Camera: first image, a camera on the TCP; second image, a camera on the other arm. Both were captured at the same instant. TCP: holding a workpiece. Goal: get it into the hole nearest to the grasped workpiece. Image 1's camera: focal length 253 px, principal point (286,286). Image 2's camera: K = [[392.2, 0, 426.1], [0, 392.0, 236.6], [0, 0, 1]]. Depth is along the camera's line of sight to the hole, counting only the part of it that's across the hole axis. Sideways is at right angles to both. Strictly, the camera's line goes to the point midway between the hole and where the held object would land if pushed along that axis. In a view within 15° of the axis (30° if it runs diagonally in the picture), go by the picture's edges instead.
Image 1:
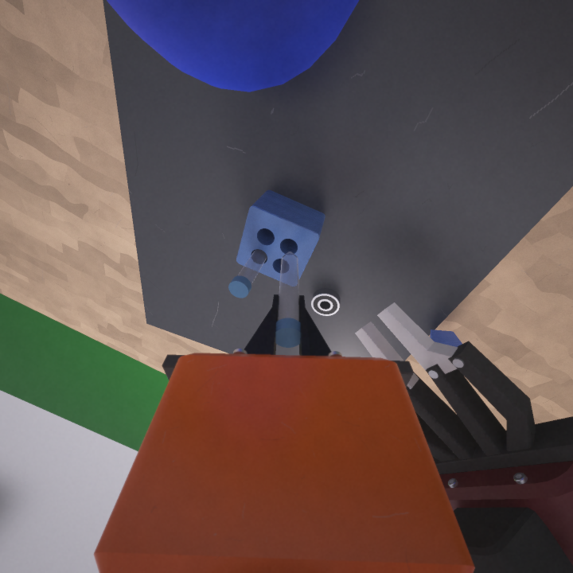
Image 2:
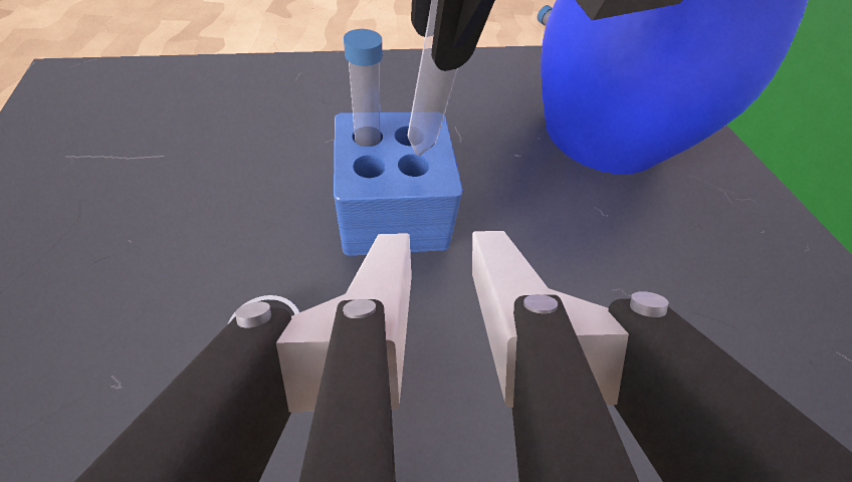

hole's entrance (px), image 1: (288,247)
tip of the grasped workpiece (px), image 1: (289,253)
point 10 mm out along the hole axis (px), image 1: (285,253)
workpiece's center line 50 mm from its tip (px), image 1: (288,298)
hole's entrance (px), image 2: (413,165)
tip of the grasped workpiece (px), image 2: (418,152)
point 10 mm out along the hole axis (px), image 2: (415,146)
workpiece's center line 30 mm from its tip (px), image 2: (431,97)
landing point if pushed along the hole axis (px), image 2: (417,169)
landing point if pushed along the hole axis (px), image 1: (292,247)
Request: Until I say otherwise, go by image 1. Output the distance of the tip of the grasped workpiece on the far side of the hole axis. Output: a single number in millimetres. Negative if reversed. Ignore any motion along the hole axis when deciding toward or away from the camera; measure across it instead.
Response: -1.3
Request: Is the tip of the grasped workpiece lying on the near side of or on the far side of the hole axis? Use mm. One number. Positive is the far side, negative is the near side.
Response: -1.3
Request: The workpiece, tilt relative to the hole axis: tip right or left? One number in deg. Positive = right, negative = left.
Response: -11
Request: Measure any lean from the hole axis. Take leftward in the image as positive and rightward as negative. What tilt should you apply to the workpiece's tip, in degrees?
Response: -11°
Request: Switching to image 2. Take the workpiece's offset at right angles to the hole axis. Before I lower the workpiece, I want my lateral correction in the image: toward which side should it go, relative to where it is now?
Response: The left.
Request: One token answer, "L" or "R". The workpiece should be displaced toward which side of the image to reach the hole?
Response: L
